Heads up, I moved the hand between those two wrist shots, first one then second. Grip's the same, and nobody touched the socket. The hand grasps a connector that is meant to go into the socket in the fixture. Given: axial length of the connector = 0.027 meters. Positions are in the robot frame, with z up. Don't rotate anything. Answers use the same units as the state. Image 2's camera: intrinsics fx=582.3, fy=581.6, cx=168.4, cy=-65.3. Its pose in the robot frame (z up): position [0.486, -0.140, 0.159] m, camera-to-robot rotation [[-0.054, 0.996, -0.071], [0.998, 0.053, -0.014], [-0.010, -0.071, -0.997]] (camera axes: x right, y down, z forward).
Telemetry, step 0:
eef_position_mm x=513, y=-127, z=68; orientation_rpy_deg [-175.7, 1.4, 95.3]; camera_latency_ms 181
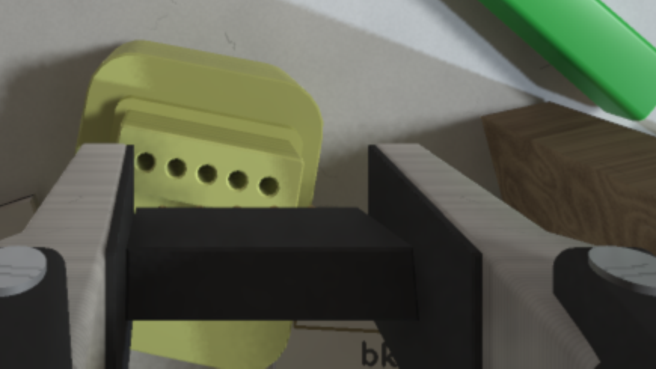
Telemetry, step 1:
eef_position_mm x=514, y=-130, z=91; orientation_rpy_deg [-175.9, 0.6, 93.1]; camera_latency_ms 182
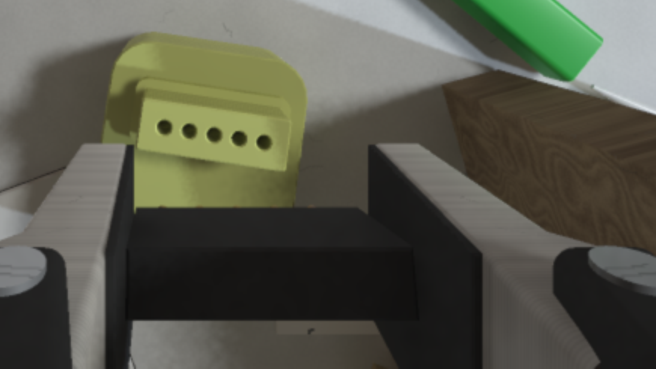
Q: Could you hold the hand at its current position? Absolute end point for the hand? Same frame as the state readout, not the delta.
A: x=514, y=-130, z=91
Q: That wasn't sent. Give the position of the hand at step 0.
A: x=513, y=-127, z=68
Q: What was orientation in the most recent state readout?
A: [-175.9, 0.6, 93.1]
